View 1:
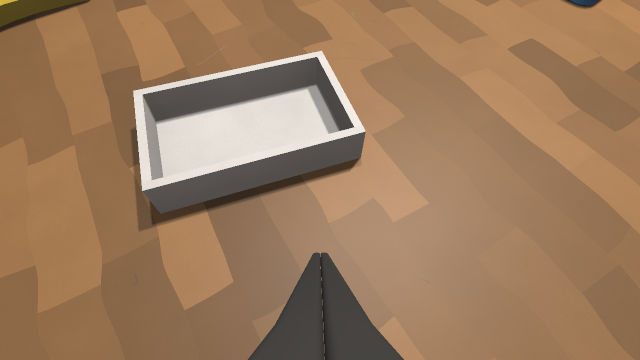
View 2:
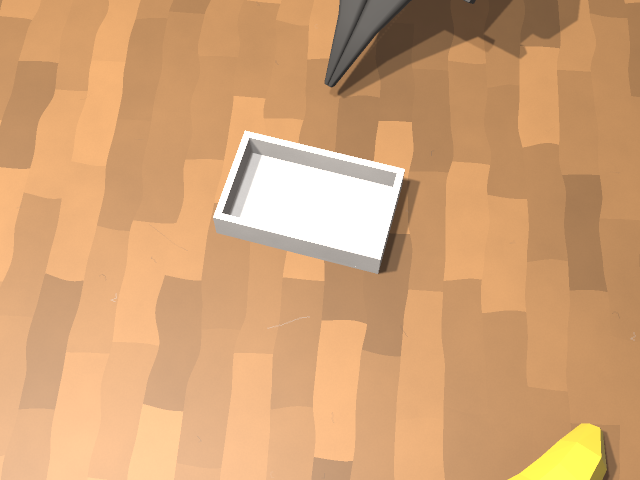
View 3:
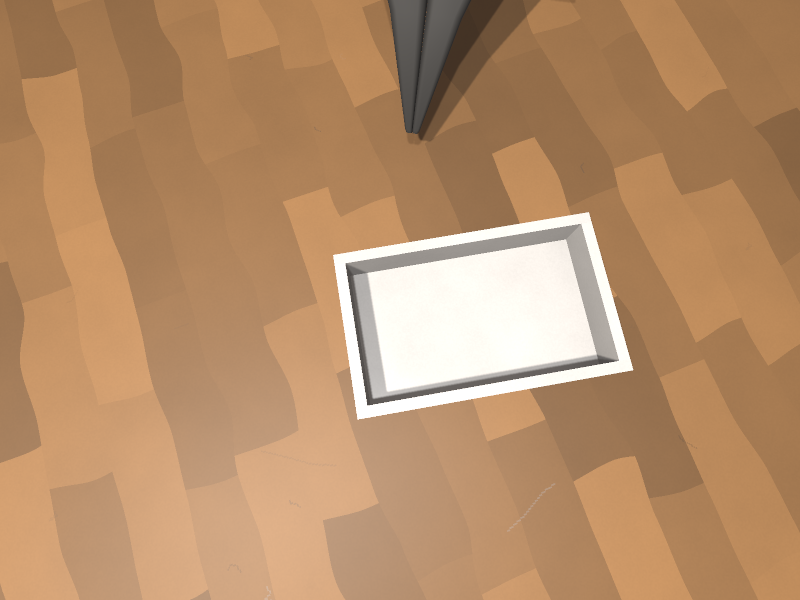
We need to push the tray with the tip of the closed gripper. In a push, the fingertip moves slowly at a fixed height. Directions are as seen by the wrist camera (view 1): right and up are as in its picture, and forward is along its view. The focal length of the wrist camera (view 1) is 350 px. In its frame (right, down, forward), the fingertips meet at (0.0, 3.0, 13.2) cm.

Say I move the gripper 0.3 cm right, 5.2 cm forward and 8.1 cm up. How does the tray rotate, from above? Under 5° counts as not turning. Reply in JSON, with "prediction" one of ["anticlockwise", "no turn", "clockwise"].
{"prediction": "anticlockwise"}
